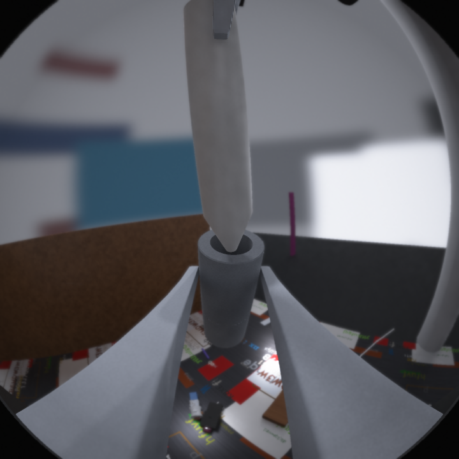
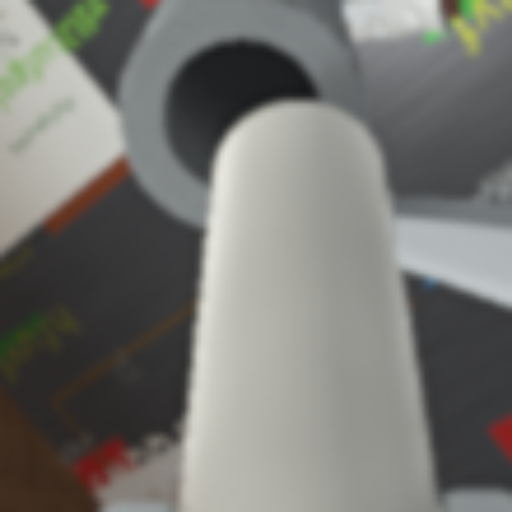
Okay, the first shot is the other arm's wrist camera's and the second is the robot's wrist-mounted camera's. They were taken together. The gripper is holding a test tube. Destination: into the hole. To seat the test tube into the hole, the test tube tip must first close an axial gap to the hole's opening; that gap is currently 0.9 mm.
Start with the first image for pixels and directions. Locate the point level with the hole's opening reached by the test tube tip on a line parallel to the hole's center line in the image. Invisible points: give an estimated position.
(231, 250)
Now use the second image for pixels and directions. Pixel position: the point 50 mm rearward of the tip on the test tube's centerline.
(305, 378)
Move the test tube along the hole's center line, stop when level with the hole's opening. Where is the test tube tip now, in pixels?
(297, 119)
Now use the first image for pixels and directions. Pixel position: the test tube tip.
(231, 248)
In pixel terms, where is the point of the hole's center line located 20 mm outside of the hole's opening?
(234, 195)
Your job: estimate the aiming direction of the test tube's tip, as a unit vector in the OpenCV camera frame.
[0.08, 0.88, 0.48]
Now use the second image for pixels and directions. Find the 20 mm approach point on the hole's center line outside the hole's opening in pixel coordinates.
(235, 169)
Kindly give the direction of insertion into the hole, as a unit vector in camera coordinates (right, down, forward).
[0.00, -0.33, 0.94]
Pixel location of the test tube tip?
(297, 121)
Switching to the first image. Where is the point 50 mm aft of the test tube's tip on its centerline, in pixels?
(217, 105)
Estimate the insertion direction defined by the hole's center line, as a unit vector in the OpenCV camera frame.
[-0.06, 0.88, 0.47]
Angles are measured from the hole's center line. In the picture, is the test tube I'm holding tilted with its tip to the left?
No
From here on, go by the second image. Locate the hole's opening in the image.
(242, 117)
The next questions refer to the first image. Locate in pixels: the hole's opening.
(231, 242)
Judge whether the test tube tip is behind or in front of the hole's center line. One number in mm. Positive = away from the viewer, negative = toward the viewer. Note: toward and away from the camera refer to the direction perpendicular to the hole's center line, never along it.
-6.1
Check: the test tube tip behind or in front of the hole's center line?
in front
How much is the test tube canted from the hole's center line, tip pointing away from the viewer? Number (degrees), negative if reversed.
1
